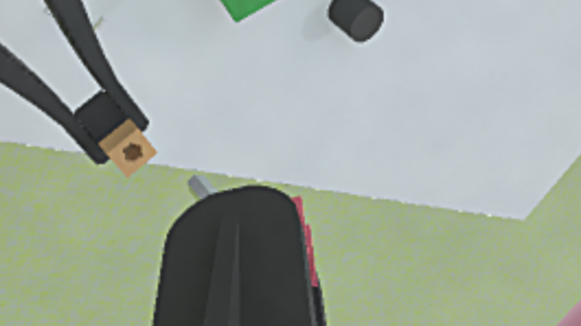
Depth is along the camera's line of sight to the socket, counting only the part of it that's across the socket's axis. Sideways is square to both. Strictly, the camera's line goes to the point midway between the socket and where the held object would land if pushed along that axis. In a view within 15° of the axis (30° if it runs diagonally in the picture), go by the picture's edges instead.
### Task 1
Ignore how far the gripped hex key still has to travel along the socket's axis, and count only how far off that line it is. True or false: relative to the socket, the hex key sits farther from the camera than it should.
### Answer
False

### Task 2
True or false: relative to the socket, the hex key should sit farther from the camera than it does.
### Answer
True

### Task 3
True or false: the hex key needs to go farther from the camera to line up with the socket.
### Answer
True

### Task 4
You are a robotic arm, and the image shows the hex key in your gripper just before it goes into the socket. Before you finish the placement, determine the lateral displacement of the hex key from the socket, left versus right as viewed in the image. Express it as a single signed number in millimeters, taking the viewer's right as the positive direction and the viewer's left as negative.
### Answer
+6.1 mm
